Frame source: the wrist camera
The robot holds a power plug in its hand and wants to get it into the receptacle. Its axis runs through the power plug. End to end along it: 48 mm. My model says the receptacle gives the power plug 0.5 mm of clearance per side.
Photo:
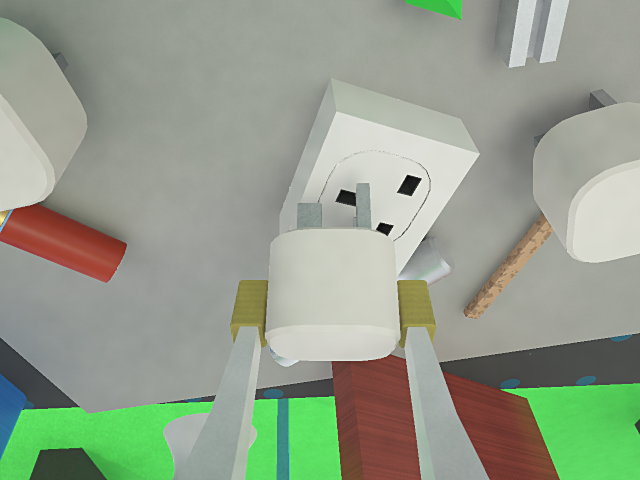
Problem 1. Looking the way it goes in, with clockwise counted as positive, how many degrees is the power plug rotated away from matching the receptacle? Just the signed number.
-21
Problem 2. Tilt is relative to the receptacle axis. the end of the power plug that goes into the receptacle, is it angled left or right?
right
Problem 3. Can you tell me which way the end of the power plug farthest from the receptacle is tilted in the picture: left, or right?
Left
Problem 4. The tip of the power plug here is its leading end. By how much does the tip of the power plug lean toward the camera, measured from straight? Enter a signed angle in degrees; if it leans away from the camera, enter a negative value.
20°
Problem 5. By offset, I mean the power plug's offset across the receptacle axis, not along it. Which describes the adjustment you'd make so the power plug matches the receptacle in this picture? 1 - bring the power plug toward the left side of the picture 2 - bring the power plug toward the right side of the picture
2
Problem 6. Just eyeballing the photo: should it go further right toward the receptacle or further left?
It should go further right.
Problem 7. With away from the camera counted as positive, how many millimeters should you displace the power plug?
6 mm
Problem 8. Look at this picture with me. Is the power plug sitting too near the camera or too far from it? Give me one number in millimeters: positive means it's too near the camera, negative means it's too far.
+6 mm
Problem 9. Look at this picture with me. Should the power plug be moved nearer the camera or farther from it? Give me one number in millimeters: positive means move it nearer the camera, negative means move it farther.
-6 mm
